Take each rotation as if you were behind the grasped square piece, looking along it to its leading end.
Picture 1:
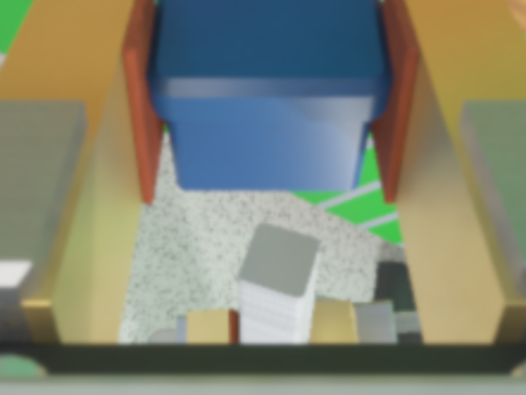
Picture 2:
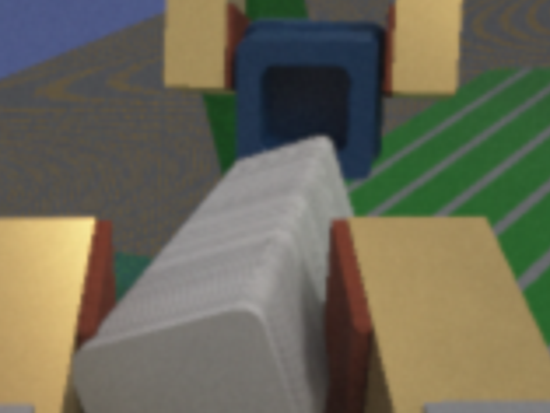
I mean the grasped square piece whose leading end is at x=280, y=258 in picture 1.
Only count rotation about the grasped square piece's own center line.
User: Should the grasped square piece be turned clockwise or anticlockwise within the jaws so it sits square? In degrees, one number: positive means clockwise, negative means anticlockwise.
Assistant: 18
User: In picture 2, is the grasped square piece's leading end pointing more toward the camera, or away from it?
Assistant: away
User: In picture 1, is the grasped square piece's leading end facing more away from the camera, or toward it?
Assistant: toward
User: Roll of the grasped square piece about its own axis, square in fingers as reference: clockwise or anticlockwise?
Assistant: anticlockwise
